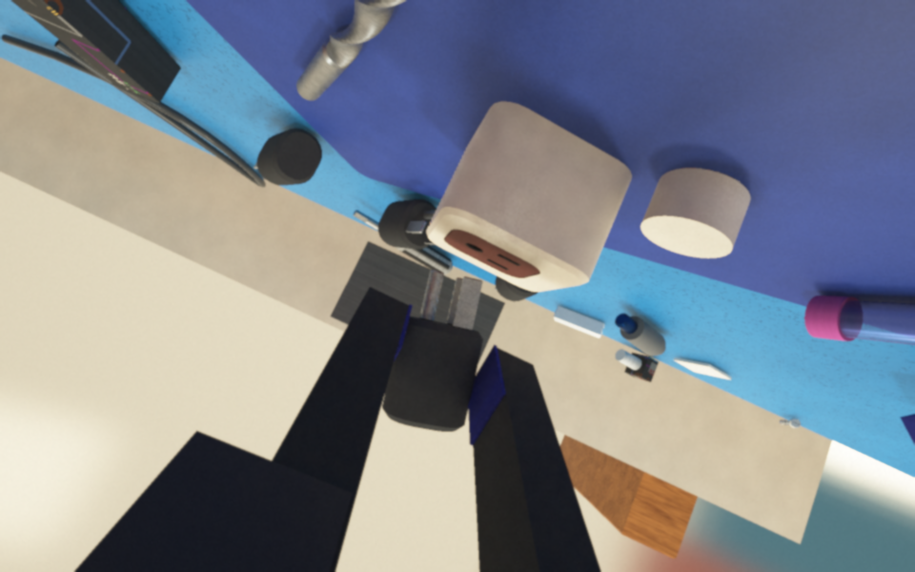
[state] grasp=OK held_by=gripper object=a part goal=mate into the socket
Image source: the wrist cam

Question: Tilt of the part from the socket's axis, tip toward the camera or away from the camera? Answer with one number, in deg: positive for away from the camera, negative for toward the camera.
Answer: -6
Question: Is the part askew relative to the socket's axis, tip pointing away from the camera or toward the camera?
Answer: Toward
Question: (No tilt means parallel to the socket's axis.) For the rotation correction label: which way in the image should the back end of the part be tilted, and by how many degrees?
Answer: Left, 12°
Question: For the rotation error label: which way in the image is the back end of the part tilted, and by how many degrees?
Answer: Right, 12°
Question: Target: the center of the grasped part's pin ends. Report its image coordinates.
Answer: [454, 275]
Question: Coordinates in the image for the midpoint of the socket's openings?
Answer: [489, 255]
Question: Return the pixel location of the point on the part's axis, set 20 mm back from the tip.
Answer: [441, 334]
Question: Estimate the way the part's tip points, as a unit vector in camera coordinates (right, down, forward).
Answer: [0.22, -0.98, 0.05]
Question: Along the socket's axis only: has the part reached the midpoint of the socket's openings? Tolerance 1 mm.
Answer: No
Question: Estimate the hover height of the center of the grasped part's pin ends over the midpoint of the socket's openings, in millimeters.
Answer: 11.1
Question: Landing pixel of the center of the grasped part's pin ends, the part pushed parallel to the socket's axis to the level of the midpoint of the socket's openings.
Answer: [468, 245]
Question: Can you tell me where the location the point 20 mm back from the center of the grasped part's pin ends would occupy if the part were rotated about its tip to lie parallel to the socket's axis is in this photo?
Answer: [428, 330]
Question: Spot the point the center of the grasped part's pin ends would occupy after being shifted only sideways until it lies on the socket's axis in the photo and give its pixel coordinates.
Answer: [476, 285]
